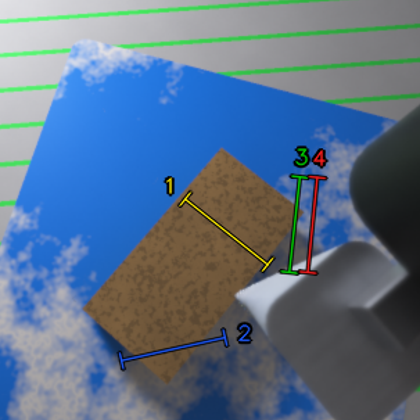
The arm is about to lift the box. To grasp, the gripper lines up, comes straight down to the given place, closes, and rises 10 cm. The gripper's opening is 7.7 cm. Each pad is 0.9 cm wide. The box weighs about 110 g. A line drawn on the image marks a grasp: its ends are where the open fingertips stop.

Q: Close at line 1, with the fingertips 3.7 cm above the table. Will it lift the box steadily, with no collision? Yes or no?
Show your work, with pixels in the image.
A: Open fingertips: [185, 199] and [267, 264]
Way in: clear.
Between the pads: nothing. They close 0.4 cm short of it.
Answer: No
